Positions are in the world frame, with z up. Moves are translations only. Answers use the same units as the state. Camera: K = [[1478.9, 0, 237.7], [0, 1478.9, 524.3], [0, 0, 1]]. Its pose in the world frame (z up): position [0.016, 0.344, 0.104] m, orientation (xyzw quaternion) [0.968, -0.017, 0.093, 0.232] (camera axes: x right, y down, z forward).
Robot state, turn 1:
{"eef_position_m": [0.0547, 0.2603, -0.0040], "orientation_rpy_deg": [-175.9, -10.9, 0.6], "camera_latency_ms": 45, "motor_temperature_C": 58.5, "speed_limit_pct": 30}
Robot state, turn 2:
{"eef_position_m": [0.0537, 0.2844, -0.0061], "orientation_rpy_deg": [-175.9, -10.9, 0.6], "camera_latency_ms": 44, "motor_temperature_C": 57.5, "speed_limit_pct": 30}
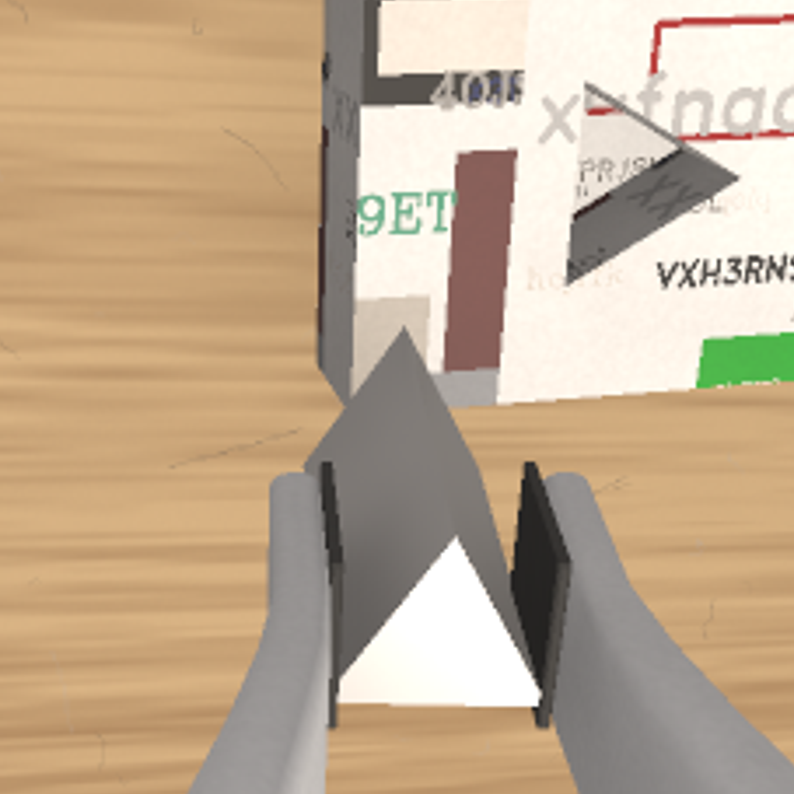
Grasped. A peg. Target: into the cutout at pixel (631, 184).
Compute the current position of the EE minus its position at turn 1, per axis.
[-0.0010, 0.0241, -0.0021]

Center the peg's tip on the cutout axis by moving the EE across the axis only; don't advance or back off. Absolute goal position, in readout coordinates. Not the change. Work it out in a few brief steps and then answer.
Now at [0.0537, 0.2844, -0.0061]
Move by [0.0234, 0.0228, 0.0000]
x: 0.0537 + 0.0234 = 0.0771
y: 0.2844 + 0.0228 = 0.3072
z: -0.0061 + 0.0000 = -0.0061
Final answer: [0.0771, 0.3072, -0.0061]

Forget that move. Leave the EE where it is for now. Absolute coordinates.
[0.0537, 0.2844, -0.0061]
